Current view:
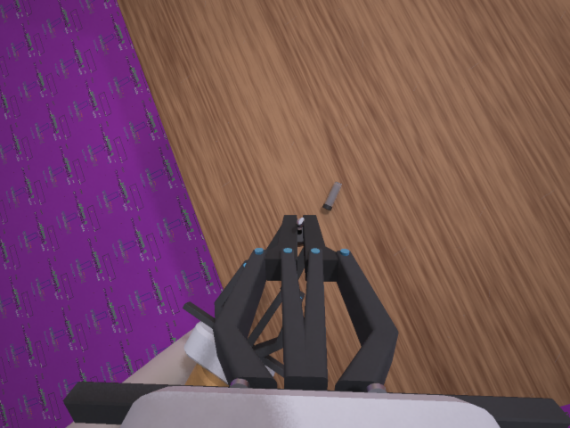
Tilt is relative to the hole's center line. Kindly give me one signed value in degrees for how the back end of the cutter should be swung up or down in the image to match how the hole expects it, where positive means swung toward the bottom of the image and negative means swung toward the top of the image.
-9°
